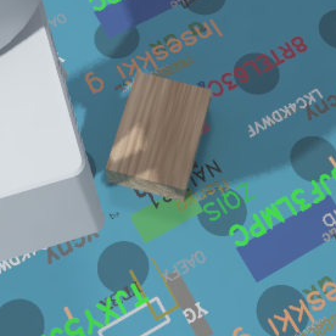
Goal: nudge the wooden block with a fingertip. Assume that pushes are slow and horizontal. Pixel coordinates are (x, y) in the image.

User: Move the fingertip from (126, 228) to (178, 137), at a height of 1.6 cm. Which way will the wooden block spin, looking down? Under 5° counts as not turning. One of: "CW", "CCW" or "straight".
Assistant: CCW
